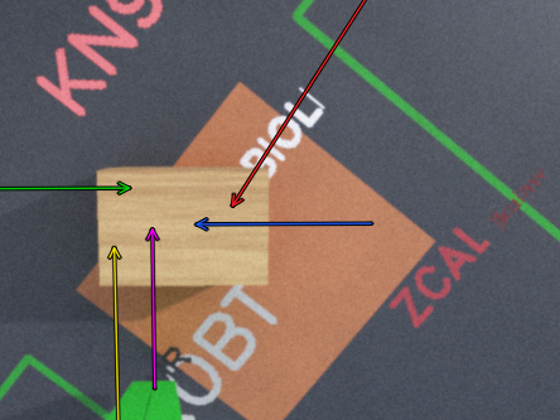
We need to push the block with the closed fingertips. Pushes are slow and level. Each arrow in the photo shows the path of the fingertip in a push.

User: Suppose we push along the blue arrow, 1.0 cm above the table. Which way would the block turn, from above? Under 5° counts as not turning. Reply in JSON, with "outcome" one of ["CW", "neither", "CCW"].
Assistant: {"outcome": "neither"}

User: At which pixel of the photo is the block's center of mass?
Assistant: [184, 222]

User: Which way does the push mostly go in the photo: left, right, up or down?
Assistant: left

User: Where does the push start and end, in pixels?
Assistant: From [371, 223] to [196, 224]
